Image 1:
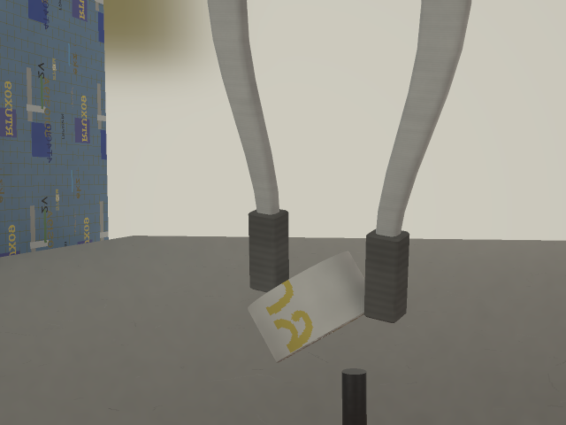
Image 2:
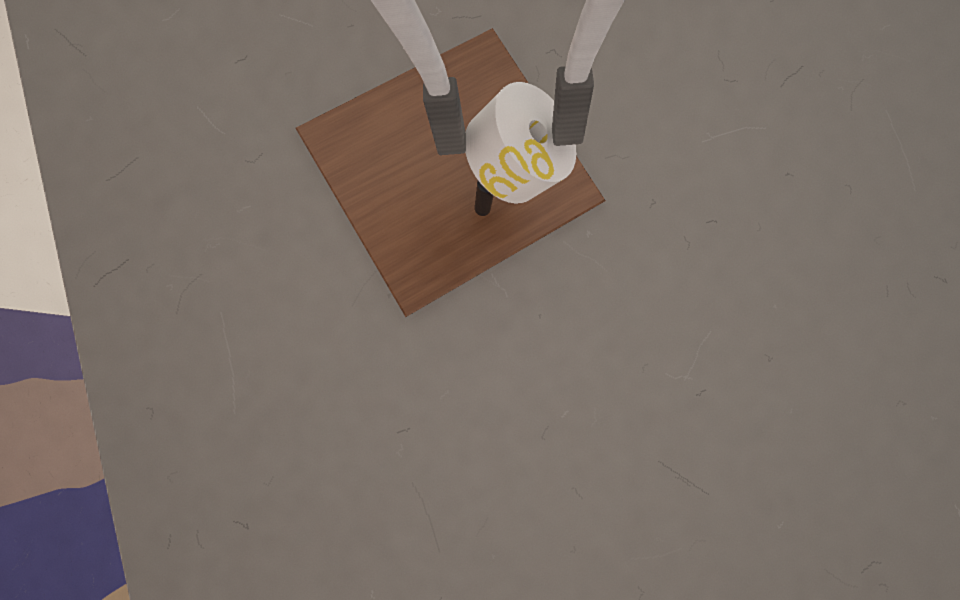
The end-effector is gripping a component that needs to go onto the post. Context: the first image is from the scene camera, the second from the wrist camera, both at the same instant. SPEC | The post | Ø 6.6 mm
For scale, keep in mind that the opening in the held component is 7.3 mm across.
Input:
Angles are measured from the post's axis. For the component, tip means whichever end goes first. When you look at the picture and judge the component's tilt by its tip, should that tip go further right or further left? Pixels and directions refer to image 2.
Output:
The tip should go further right.

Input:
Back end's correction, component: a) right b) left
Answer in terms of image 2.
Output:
b

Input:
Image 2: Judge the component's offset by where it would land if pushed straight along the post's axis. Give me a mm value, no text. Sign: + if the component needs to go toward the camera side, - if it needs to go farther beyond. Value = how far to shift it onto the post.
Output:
5

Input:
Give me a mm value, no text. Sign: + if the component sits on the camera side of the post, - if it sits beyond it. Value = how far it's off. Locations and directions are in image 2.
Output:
-5

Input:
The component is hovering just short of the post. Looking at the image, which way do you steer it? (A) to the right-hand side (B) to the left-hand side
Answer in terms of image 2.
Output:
B

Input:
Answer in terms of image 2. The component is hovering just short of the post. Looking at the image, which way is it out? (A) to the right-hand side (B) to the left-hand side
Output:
A

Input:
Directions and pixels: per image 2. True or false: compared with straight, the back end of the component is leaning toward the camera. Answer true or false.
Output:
false
